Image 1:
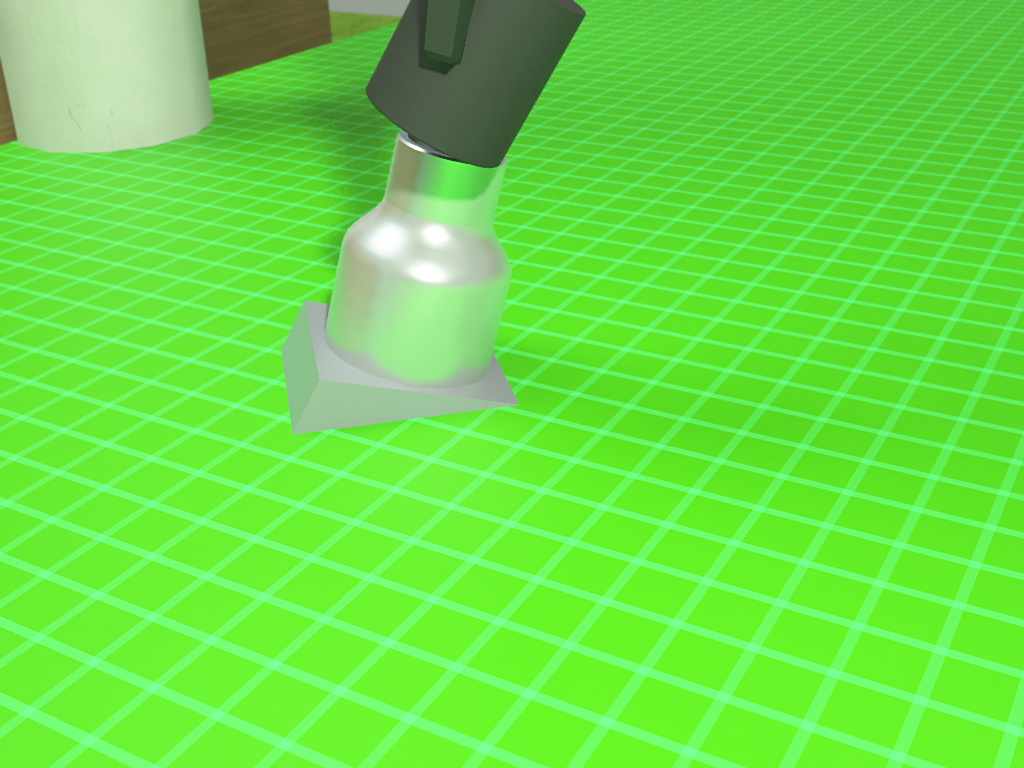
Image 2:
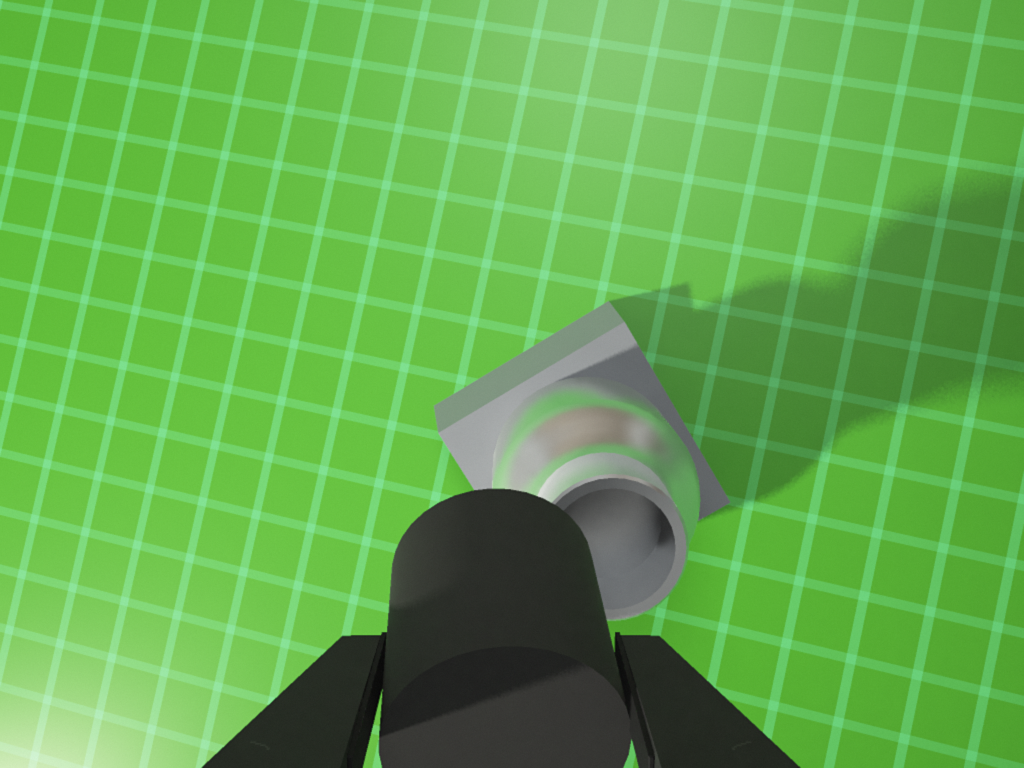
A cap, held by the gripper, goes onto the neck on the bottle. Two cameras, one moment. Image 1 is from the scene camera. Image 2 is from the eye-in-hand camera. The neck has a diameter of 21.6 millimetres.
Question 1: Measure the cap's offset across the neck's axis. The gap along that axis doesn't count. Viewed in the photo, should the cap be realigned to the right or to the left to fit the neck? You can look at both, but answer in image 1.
Right
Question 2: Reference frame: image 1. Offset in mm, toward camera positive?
16.1 mm
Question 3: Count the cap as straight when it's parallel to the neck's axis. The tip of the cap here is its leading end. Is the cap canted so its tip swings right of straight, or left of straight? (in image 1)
Left
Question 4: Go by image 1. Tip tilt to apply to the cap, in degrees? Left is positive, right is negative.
-16°
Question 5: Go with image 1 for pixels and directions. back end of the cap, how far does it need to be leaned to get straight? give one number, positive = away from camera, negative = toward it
+2°
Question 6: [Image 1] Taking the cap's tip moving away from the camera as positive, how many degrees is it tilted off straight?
2°
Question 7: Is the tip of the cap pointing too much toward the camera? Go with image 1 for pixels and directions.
No
